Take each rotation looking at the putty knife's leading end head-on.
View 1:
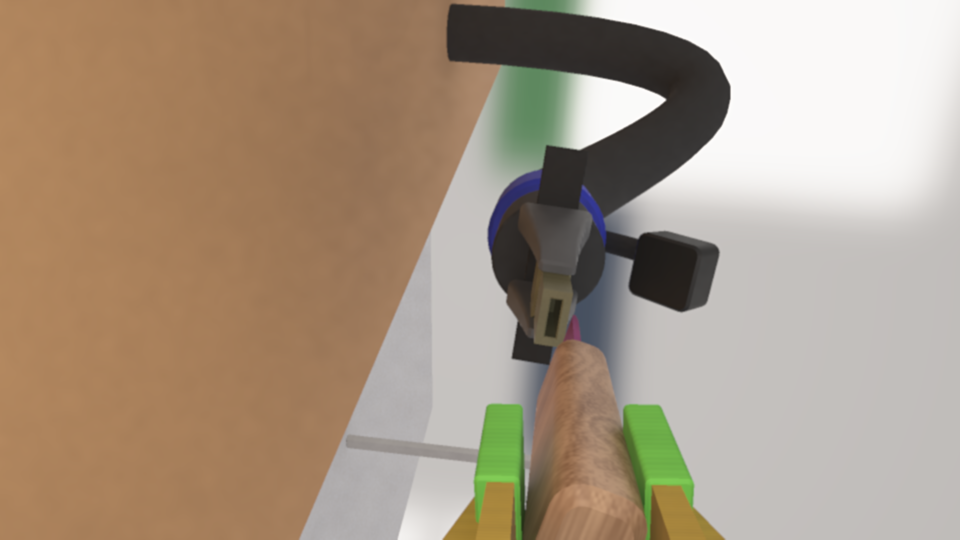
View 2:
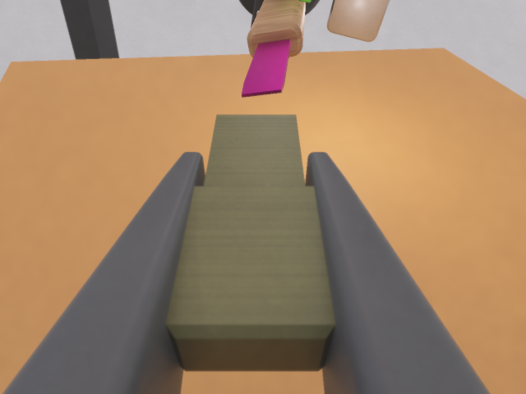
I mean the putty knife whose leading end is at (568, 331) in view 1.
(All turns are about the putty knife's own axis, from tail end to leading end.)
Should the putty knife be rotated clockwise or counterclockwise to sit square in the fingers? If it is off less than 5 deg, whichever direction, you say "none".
Clockwise
